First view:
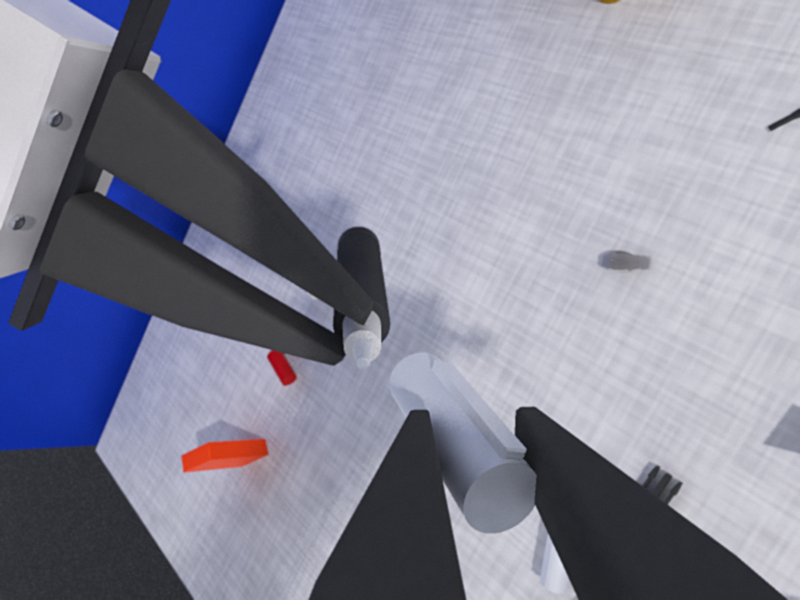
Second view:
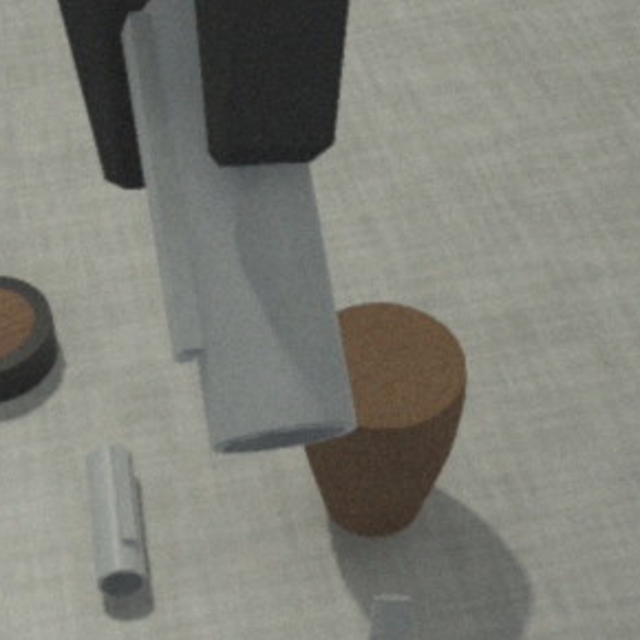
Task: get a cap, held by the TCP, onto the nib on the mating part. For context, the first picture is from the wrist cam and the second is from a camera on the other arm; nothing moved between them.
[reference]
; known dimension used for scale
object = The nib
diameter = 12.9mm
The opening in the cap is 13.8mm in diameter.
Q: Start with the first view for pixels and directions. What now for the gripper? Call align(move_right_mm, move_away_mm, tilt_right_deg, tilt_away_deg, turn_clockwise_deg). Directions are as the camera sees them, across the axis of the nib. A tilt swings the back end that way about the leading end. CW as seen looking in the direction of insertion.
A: align(-14.8, 1.8, -13, 2, 0)
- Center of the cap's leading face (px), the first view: [417, 379]
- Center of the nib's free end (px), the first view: [363, 363]
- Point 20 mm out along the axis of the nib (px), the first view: [364, 400]
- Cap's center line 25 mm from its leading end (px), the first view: [452, 428]
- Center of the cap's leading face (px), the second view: [283, 439]
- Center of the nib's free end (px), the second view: [392, 597]
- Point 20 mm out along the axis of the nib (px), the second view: [392, 399]
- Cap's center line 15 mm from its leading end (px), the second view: [261, 308]
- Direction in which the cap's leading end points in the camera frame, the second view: [0.16, 0.98, -0.16]
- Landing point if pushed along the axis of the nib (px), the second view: [284, 583]
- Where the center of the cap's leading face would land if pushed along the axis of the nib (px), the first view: [412, 352]
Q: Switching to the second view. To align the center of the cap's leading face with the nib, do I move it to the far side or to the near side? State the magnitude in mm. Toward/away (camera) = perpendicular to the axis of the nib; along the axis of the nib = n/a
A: Near side, 10 mm
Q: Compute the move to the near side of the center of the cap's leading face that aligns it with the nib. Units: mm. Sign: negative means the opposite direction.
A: 10
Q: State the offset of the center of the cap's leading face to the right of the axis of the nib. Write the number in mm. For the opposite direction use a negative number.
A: -11
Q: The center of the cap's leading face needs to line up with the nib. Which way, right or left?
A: Right
